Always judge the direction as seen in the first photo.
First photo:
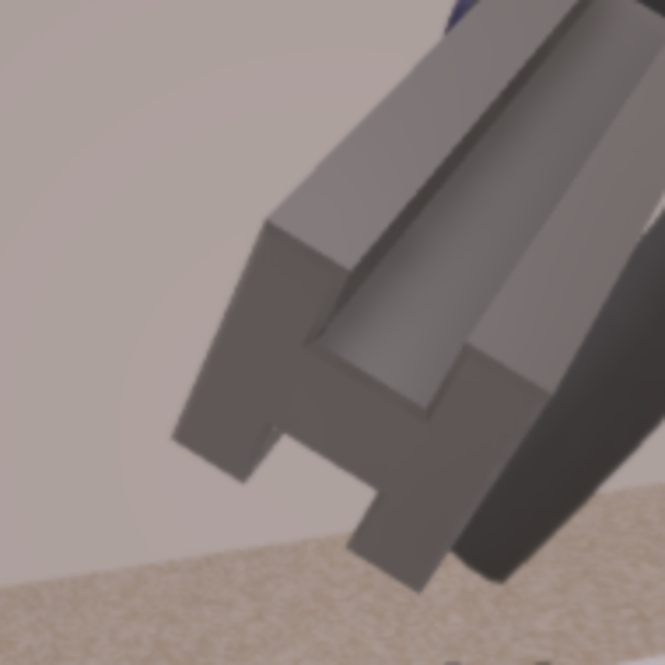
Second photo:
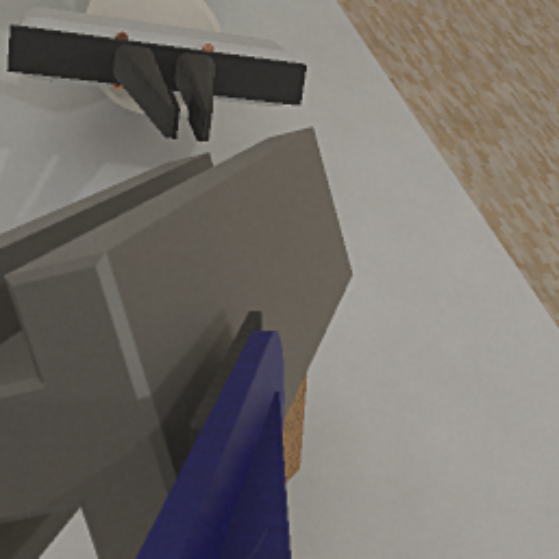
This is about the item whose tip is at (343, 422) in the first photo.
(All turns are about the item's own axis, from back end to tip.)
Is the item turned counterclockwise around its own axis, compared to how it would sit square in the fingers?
No
